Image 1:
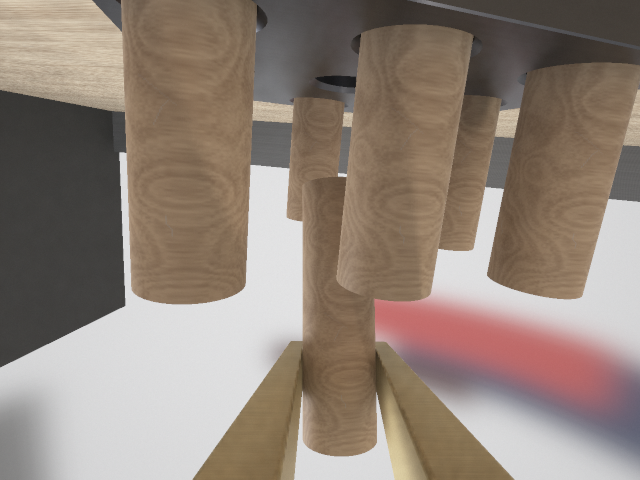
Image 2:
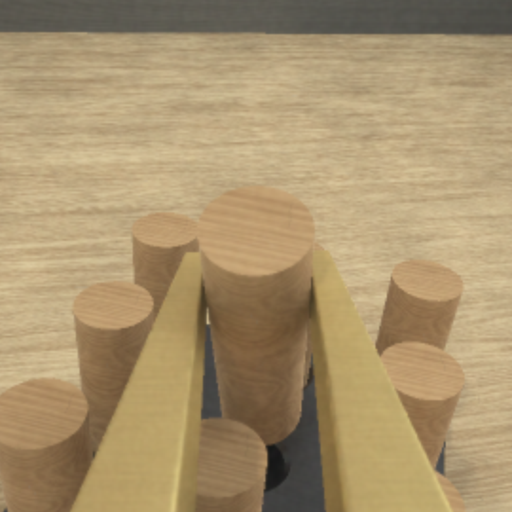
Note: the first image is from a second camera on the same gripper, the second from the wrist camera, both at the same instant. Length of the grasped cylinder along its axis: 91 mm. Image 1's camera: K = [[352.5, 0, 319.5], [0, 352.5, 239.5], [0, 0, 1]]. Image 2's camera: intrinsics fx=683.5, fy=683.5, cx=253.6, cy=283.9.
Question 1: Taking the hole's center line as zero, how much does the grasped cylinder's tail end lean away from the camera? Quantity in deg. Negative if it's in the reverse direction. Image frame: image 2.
-19

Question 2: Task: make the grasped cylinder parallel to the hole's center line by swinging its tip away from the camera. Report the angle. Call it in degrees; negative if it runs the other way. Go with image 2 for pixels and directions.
-19

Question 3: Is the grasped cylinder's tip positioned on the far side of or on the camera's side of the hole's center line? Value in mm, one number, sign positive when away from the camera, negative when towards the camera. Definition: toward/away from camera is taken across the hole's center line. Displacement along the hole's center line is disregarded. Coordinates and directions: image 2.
-9.4

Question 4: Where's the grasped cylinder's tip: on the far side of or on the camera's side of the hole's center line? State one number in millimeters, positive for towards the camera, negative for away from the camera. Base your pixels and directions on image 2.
+9.4

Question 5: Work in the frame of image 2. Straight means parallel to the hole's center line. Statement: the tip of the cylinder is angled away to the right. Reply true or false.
true
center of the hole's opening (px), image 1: [349, 85]
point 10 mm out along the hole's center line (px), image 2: [251, 441]
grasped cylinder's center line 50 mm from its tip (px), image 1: [338, 319]
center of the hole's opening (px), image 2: [249, 459]
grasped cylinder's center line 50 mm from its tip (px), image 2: [258, 327]
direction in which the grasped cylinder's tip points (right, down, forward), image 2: [0.02, 0.59, 0.81]
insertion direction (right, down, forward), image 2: [-0.07, 0.81, 0.58]
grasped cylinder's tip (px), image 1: [337, 186]
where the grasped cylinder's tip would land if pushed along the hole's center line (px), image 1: [347, 79]
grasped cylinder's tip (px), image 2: [261, 407]
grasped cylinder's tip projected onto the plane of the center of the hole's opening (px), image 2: [253, 480]
